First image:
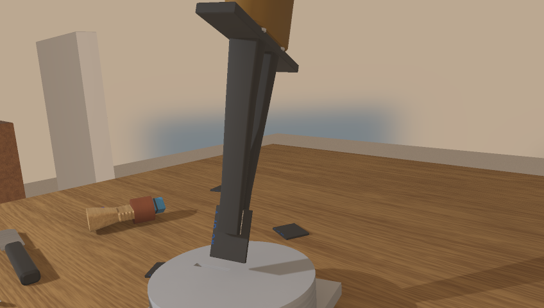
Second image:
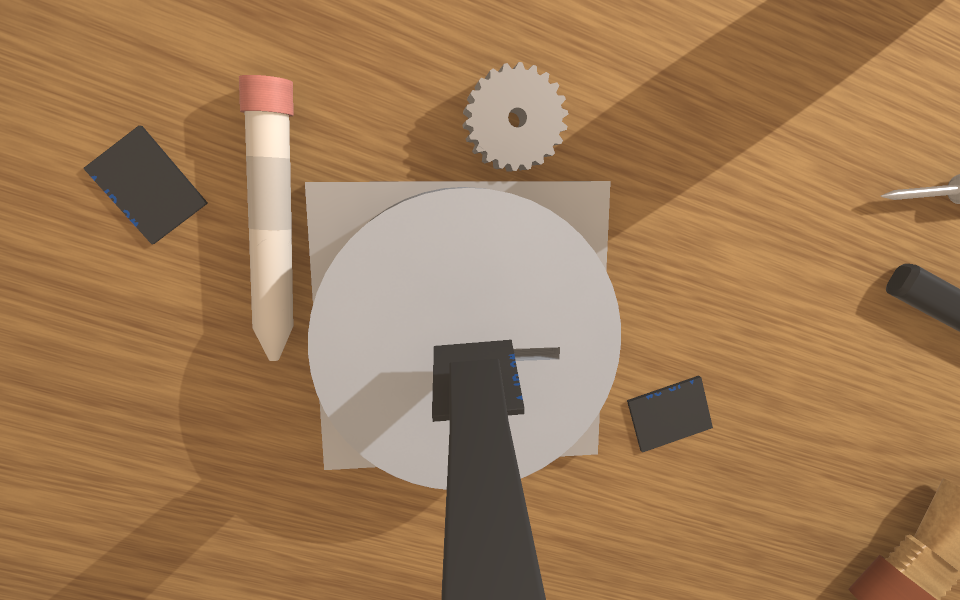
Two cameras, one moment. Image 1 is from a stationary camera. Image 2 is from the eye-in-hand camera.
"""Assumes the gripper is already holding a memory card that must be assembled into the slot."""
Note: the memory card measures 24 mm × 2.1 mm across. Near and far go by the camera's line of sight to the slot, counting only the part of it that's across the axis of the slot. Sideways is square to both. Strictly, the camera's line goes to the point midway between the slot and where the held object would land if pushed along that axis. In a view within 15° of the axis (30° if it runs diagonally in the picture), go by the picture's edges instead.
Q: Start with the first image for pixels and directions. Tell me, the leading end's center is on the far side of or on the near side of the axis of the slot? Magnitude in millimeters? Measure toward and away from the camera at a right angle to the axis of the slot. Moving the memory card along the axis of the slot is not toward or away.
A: 15.7 mm to the near side

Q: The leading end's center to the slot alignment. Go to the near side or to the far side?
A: far side

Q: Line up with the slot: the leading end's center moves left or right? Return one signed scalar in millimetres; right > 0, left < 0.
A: -10.2

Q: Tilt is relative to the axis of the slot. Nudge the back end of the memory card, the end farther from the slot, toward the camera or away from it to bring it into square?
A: Toward the camera

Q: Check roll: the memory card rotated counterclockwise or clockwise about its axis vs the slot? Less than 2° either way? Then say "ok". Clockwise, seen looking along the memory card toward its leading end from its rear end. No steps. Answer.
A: counterclockwise

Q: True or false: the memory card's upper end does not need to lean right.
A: true

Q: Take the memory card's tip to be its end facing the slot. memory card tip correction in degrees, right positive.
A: 12
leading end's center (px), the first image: [227, 259]
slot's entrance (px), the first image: [211, 267]
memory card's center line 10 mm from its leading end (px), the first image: [229, 243]
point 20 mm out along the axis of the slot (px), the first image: [209, 238]
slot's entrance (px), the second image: [521, 354]
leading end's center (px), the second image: [472, 345]
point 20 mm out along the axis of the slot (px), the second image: [533, 375]
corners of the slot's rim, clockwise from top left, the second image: [482, 349], [559, 347], [559, 359], [482, 362]
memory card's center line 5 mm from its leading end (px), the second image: [473, 354]
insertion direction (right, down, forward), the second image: [-0.11, -0.21, 0.97]
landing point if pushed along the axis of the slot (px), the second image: [469, 335]
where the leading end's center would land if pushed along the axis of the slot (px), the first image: [228, 276]

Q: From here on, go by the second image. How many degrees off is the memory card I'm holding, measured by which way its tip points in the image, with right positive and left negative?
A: 10°

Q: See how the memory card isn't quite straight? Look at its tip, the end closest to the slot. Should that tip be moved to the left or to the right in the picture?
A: Left
